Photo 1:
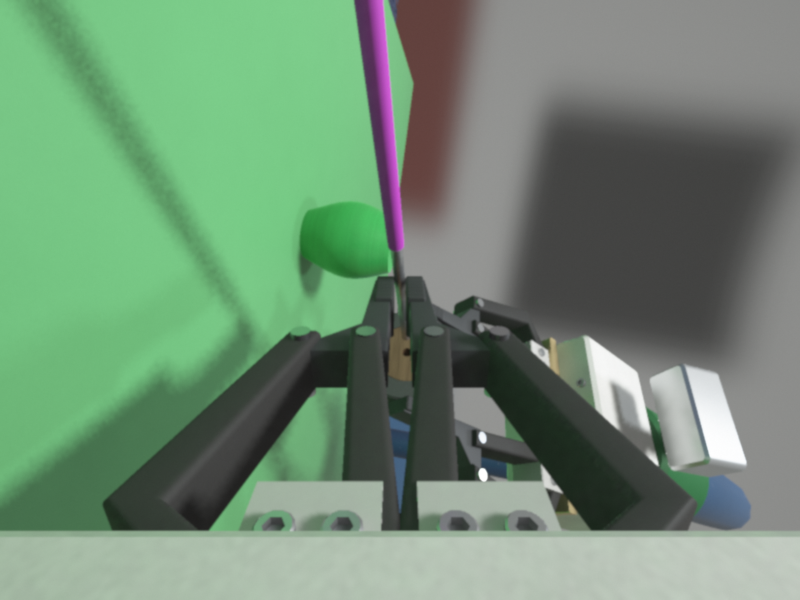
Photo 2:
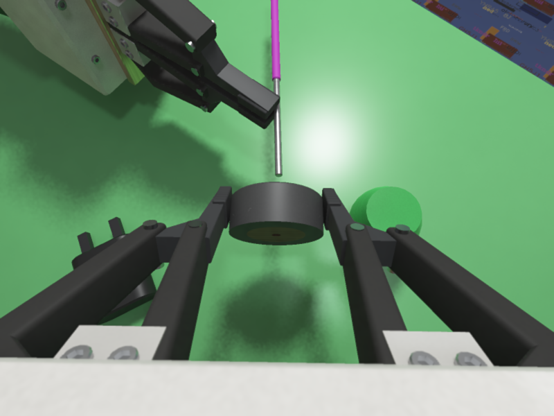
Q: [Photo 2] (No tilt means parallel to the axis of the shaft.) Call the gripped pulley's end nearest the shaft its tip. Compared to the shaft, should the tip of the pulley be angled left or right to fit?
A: Left.
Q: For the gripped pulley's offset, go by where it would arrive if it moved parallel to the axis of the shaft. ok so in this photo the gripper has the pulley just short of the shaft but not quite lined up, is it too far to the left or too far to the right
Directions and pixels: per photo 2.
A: too far to the left
